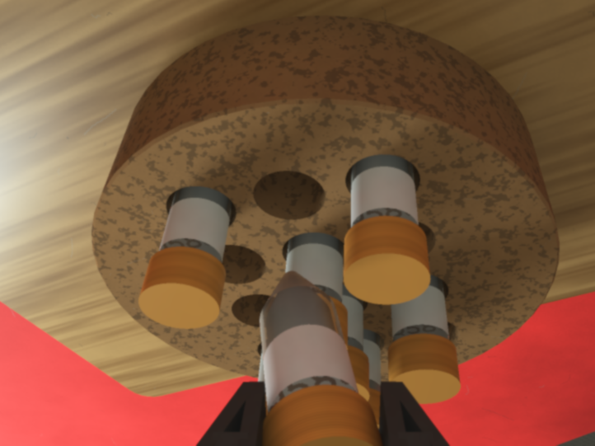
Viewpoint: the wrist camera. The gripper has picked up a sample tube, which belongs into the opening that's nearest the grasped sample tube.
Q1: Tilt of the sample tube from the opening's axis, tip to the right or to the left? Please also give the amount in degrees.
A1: Left, 9°
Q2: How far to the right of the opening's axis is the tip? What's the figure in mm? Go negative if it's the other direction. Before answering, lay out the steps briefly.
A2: Tip at (291, 278), opening at (289, 196)
Gap along the axis ≈ 34.9 mm
Pushed straight in, it lands at (299, 184)
Its miss has a component of 8.9 px to the right
Scale that way ≈ 3.17 px/mm
Offset = 8.9 / 3.17 = 2.8 mm
Answer: 2.8
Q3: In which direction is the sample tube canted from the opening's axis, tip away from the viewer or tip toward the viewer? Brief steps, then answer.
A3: If it were straight, the sample tube would be seen about 55° from end-on
It's seen about 35° from end-on
Its tail end leans 55 - 35 = 20° toward the viewer, so its tip points away from the viewer
Answer: Away
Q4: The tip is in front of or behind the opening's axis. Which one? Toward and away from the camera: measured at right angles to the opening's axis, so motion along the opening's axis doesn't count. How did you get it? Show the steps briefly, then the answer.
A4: Tip at (291, 278), opening at (289, 196)
Gap along the axis ≈ 34.9 mm
Pushed straight in, it lands at (299, 184)
Its miss has a component of 12.3 px toward the viewer
Scale that way ≈ 2.15 px/mm
Offset = 12.3 / 2.15 = 5.7 mm
Answer: In front
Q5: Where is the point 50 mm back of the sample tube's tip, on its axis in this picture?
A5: (316, 420)
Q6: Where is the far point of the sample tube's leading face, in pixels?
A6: (290, 285)
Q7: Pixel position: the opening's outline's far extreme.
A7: (287, 219)
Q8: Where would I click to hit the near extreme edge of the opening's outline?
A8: (291, 170)
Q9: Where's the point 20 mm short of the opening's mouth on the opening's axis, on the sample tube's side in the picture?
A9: (284, 246)
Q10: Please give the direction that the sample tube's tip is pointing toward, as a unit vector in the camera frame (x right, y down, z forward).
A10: [-0.15, -0.37, 0.92]
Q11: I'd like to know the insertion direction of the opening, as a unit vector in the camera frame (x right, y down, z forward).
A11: [0.04, -0.67, 0.74]
